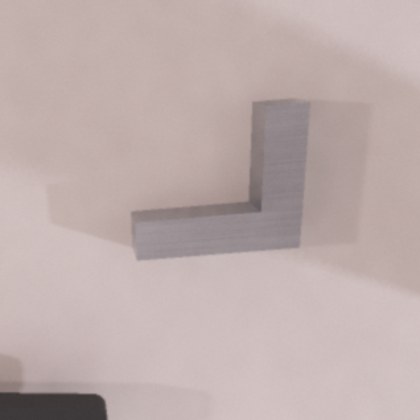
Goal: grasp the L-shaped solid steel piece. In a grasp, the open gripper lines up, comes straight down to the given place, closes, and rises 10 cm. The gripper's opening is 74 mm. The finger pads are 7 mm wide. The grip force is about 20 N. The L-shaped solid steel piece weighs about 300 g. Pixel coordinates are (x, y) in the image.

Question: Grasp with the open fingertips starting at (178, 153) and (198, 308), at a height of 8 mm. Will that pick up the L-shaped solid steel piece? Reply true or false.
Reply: true
